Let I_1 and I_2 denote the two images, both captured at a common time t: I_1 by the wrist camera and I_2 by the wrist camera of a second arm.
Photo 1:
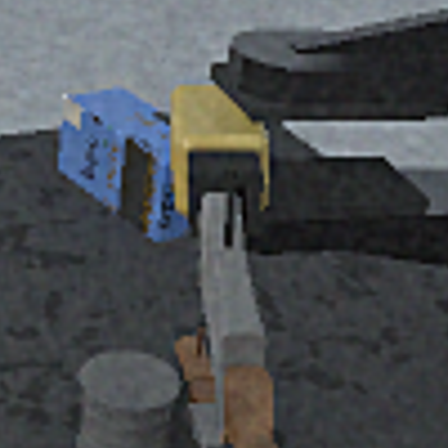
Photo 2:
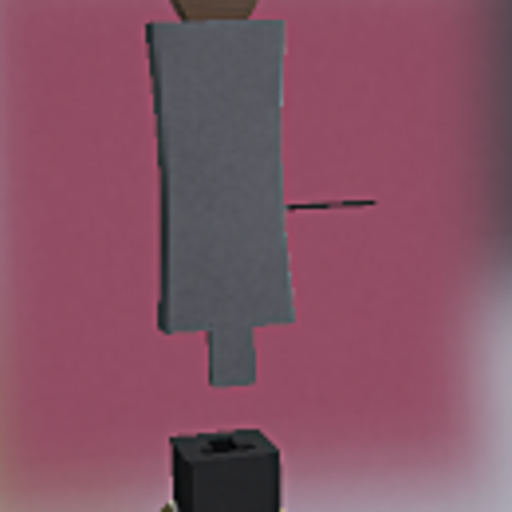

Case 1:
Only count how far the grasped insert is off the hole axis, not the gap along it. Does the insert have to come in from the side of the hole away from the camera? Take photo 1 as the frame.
No
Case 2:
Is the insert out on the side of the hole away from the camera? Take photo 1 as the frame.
No
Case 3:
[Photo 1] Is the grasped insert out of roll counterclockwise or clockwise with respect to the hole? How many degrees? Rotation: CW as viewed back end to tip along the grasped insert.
Hard to tell from this view: somewhere between 17.0° clockwise and 14.0° counterclockwise. A closer look or another angle would help.
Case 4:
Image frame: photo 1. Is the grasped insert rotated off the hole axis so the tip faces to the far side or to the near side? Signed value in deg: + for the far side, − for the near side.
0.0
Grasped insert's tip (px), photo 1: (215, 218)
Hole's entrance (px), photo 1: (226, 205)
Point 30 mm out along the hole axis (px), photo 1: (250, 345)
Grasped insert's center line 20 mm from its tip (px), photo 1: (229, 312)
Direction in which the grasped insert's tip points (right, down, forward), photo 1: [-0.11, -0.43, 0.89]
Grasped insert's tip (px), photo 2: (229, 381)
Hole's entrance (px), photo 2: (223, 444)
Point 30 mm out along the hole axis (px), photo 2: (210, 120)
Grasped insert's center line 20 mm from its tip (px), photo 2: (220, 168)
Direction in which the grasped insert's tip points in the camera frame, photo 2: [0.03, 0.99, 0.14]
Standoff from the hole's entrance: 5.5 mm
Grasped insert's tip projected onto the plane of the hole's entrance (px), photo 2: (231, 438)
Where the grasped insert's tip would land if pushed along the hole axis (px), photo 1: (212, 196)
